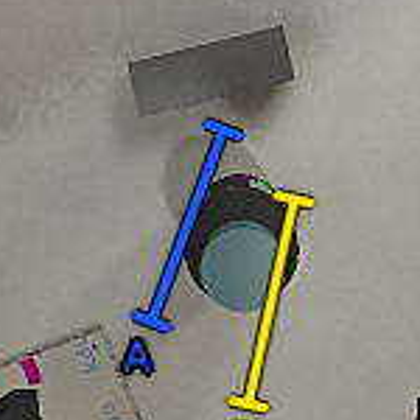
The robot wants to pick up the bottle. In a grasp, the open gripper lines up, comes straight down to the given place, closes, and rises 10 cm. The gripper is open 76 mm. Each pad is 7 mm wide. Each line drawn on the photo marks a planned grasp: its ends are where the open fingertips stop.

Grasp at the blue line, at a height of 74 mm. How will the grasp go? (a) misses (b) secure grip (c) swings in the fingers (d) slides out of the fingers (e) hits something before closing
d
